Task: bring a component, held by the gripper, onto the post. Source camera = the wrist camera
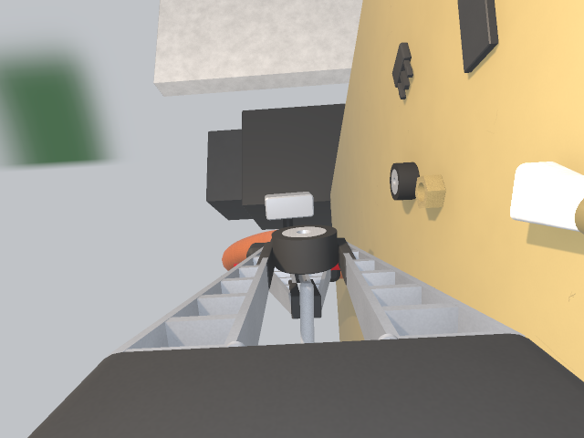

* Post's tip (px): [306, 282]
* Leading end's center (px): [306, 263]
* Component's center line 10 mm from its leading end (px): [305, 246]
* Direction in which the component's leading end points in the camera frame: [0.07, 0.98, 0.19]
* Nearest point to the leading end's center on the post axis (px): [306, 263]
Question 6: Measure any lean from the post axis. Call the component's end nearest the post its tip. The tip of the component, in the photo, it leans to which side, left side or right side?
right
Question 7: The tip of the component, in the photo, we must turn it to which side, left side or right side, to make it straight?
left
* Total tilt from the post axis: 6°
